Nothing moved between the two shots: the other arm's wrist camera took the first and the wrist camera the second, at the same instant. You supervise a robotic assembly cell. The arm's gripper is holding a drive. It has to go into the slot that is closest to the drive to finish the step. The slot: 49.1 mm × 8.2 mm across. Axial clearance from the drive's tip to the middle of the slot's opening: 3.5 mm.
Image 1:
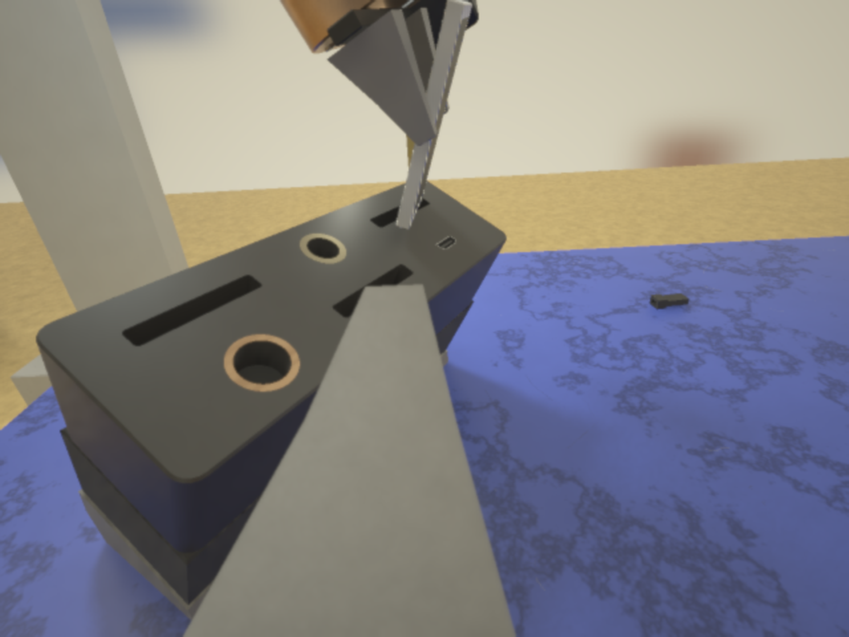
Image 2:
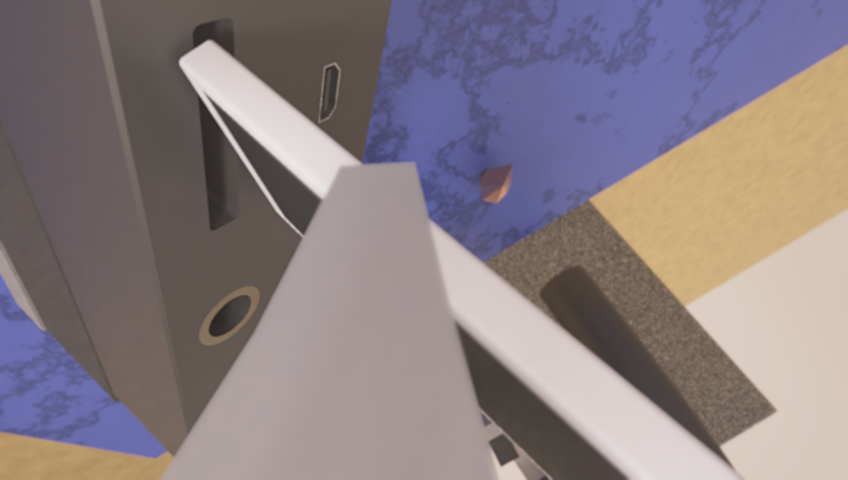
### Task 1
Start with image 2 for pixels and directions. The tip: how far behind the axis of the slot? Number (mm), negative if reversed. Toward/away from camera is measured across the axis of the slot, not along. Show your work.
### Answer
Image 2: tip at (249, 141), slot at (220, 139)
Image 1: tip at (410, 210), slot at (402, 211)
Let g be the gap along the axis, d the offset away from image 2's camera, and s the offset downward in image 2
s ≈ -3.3 mm
In image 2 it looks 4.5 mm out along the axis: 0.77 g + 0.64 d + 0.01 s = 4.5
In image 1 it looks 1.9 mm out along the axis: 0.87 g - 0.48 d - 0.11 s = 1.9
Solving: g = 3.4 mm, d = 3.0 mm
=> 3.0
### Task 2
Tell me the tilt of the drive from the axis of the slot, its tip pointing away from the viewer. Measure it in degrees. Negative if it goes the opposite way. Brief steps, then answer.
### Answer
If it were straight, the drive would be seen about 53° from end-on
It's seen about 46° from end-on
Its back end leans 53 - 46 = 7° toward the viewer, so its tip points away from the viewer
=> 7
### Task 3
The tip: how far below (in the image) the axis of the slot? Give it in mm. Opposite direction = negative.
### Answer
-3.3
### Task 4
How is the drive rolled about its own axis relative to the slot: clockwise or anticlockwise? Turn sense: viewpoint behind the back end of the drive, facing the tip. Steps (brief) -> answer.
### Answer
Across its tip, its midline runs from (238, 149) to (261, 132)
Matched to the slot, that would run from (237, 145) to (262, 137)
So it's rolled about 24° anticlockwise
=> anticlockwise
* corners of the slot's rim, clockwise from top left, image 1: (368, 219), (420, 196), (431, 203), (380, 228)
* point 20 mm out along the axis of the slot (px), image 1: (413, 178)
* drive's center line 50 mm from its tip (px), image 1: (433, 113)
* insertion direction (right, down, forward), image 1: [-0.34, 0.68, 0.65]
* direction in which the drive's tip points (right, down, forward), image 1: [-0.24, 0.77, 0.59]
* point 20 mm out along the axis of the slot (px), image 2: (290, 193)
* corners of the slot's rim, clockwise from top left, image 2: (191, 26), (233, 15), (239, 216), (210, 233)
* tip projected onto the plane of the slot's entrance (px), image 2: (238, 132)
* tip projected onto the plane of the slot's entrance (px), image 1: (408, 215)
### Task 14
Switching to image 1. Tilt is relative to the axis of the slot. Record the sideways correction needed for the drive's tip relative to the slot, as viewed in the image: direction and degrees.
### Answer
Left, 6°
